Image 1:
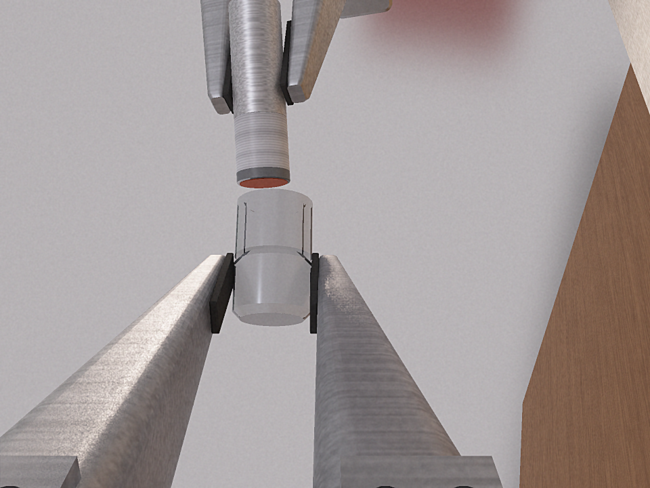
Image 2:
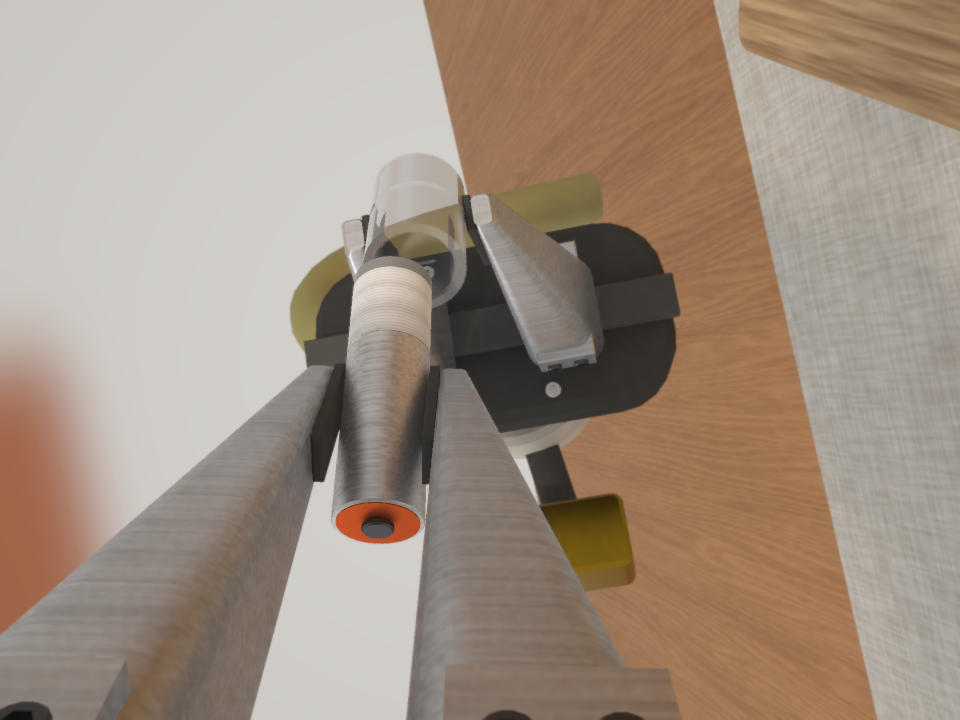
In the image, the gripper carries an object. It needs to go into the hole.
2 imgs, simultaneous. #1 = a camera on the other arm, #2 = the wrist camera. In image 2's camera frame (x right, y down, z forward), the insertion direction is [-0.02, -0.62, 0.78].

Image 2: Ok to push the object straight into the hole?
No. Tilt the object's tail end 13.5° to the near side, pivoting on its tip. Move the object 4 mm right and 1 mm to the far side. Then slide it straight in.
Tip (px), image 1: x=263, y=183
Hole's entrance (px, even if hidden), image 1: x=275, y=203
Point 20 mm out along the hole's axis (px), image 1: x=276, y=135
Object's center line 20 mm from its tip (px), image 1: x=260, y=110
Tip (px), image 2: x=393, y=281
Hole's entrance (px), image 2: x=414, y=268
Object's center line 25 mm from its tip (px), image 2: x=386, y=391
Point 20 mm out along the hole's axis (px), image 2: x=411, y=330
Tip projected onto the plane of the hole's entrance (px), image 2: x=395, y=262
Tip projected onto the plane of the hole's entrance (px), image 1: x=263, y=206
